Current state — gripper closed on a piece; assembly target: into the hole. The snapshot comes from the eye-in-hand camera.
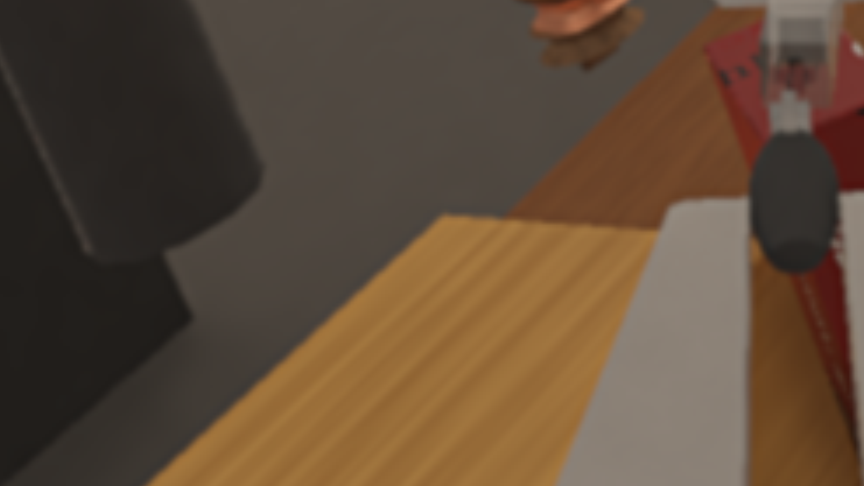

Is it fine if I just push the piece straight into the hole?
No. Swing the piece's back end 5 deg left and 4 deg farther from the camera, pivoting on its tip. Turn it 3 deg clockwise, as seen from its back end. Then push it straight in.
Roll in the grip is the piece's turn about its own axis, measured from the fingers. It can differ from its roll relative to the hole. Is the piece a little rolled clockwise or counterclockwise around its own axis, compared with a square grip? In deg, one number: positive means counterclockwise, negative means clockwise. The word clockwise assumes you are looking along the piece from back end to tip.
+3
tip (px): (789, 108)
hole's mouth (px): (795, 76)
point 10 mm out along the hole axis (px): (786, 124)
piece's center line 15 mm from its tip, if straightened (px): (776, 187)
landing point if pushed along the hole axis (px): (795, 76)
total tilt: 6 deg
